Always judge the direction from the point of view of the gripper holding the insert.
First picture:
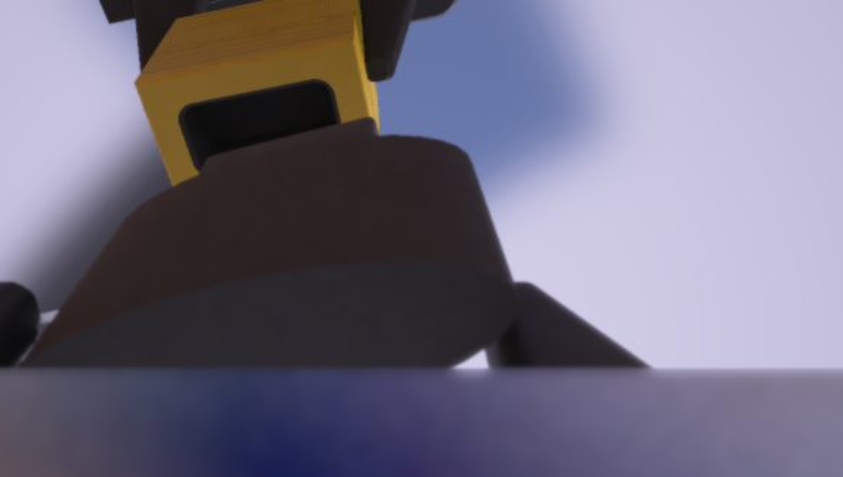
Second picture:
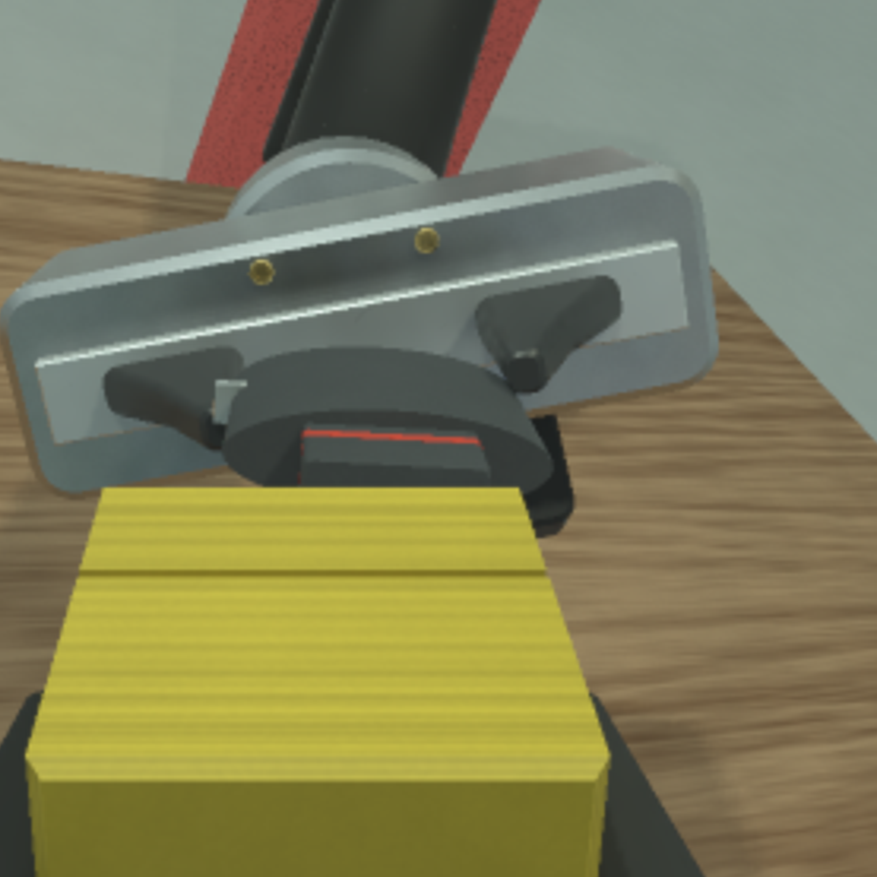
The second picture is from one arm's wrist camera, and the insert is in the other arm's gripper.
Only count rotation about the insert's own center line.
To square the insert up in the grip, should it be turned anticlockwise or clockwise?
Clockwise

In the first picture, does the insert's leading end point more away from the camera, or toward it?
Away

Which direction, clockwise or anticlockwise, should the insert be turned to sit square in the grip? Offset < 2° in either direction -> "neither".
Clockwise
